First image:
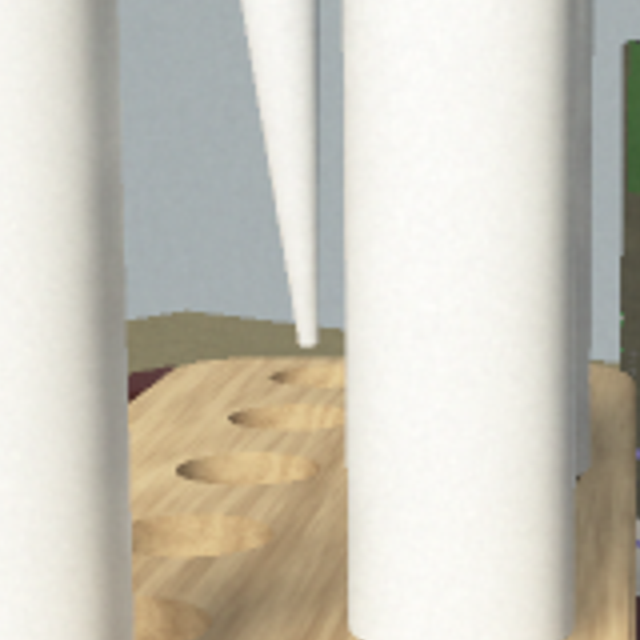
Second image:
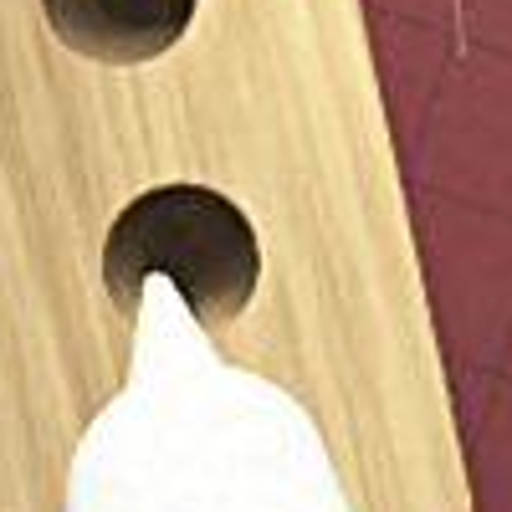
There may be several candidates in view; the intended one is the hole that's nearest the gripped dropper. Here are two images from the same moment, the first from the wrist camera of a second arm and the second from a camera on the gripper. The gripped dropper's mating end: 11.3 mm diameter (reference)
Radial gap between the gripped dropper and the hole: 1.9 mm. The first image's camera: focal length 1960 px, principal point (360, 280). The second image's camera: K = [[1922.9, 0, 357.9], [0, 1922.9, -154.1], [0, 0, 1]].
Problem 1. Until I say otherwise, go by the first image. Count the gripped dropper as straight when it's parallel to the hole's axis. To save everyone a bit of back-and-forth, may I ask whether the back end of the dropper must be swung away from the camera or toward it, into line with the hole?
Toward
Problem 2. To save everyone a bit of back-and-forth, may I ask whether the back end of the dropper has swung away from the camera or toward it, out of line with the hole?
Away
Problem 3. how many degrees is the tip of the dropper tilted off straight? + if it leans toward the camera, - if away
+4.7°
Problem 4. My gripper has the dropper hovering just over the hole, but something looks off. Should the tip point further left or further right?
Further left.
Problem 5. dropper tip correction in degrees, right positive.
-4.0
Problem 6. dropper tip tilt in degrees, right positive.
4.0
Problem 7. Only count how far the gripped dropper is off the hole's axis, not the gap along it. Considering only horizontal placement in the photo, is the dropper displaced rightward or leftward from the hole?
It's displaced rightward.
